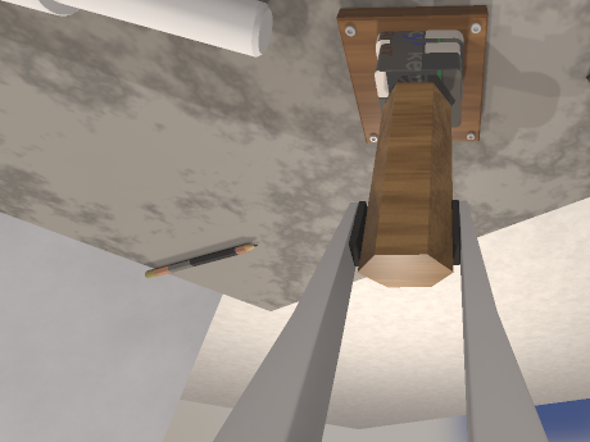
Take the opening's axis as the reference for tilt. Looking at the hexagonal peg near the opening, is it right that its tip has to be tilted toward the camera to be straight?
No
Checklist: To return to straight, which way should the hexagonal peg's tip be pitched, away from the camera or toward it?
The tip should be pitched 5° away from the camera.
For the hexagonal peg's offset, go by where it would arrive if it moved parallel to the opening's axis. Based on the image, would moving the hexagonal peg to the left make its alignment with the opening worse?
Yes
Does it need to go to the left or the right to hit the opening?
right
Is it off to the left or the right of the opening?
left
